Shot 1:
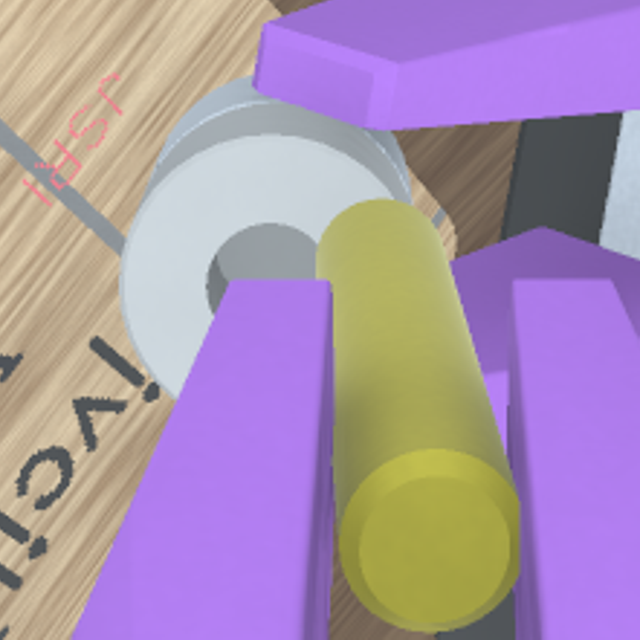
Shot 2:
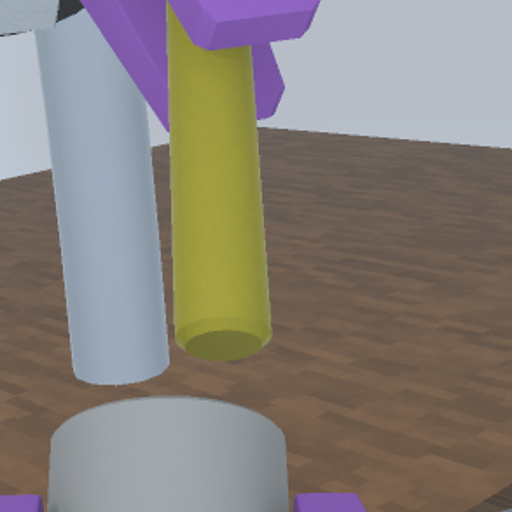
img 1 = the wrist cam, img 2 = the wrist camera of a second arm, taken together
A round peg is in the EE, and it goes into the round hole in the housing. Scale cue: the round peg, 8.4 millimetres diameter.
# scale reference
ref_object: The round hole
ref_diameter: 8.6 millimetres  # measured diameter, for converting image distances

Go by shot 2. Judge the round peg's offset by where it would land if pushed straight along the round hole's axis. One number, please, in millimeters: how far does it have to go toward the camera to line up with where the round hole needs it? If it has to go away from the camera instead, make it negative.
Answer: -6.4 mm
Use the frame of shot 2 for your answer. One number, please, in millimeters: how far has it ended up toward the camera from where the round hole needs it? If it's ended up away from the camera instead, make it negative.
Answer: +6.4 mm
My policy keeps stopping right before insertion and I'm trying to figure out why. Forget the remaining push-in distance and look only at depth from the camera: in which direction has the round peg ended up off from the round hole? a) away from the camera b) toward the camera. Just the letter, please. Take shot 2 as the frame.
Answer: b
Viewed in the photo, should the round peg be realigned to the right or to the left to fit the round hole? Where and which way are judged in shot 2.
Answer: Left
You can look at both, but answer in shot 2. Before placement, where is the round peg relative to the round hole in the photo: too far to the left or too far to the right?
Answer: It's too far to the right.
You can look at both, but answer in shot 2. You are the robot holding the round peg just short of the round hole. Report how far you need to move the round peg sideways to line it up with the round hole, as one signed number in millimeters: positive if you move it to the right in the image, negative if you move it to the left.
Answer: -5.0 mm
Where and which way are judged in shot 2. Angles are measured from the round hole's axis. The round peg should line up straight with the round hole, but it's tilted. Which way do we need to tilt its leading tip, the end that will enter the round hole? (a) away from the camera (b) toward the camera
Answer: b
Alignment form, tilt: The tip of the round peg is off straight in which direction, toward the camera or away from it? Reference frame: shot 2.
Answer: The tip is off straight by 3° away from the camera.
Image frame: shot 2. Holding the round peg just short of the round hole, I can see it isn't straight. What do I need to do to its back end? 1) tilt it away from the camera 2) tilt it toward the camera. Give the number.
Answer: 1
